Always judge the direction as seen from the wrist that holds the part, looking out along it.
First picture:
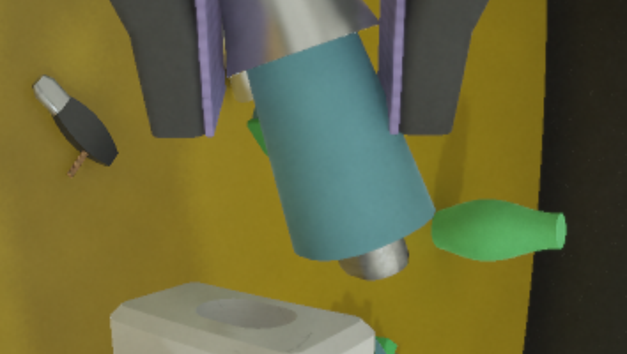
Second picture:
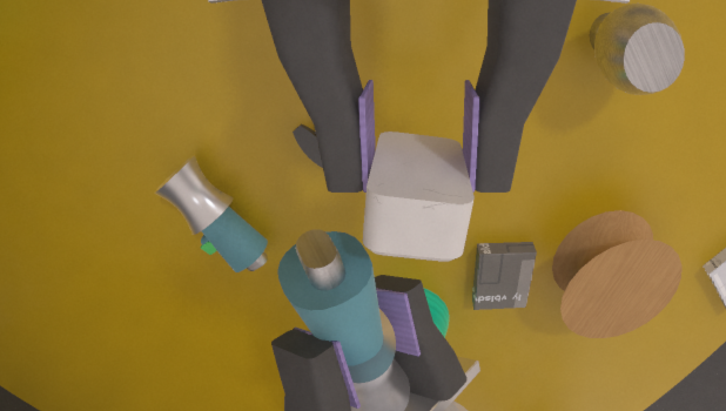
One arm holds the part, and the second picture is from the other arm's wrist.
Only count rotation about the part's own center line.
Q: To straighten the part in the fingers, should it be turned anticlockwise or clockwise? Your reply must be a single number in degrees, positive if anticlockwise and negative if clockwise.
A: -25.8

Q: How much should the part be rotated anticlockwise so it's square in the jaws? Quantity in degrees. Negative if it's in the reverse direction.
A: -25.8
